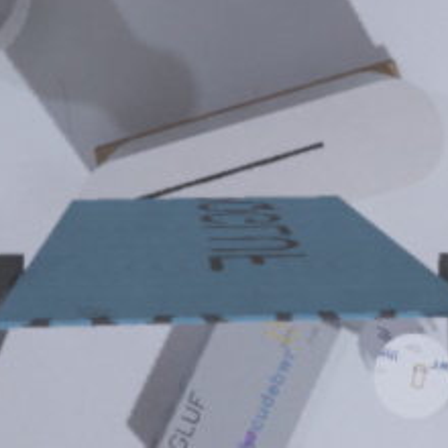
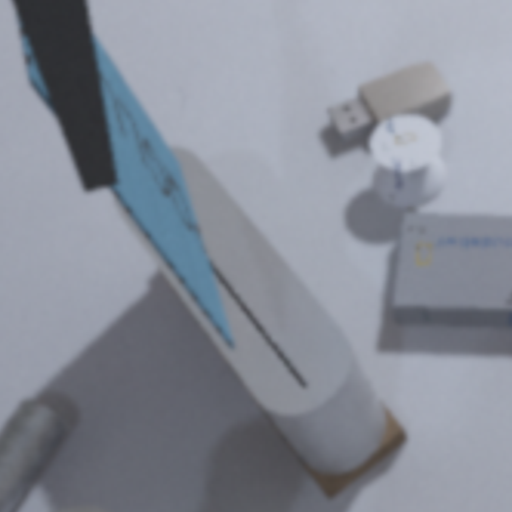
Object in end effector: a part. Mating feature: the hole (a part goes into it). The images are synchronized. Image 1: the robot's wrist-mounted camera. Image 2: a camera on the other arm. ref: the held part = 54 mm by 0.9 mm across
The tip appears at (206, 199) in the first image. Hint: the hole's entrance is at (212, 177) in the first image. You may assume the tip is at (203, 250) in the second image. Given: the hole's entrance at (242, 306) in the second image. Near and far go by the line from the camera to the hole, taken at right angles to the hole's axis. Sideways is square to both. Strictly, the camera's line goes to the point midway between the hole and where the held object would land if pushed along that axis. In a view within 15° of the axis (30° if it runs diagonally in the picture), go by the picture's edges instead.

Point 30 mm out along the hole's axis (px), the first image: (206, 201)
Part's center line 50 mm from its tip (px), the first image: (221, 250)
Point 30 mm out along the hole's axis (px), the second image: (202, 246)
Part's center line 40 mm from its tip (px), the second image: (127, 141)
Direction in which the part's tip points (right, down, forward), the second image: [0.18, 0.64, 0.75]
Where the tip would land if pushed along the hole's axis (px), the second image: (241, 306)
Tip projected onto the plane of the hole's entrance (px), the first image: (211, 176)
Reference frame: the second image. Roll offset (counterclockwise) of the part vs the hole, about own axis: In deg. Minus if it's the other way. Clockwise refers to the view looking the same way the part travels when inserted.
-16
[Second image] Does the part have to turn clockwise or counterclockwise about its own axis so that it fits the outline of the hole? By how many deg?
Counterclockwise, 16°
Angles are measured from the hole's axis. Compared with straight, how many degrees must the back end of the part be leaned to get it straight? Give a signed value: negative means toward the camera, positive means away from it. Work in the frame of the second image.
-5°
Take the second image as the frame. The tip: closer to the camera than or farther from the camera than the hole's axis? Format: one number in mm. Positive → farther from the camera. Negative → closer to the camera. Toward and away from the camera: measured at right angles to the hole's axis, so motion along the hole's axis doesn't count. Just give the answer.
0.0
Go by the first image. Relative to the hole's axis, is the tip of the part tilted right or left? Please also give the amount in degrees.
Left, 5°
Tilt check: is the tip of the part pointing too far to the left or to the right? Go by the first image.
left
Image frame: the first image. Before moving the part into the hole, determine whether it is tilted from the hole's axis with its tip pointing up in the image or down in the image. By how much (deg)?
Down, 2°
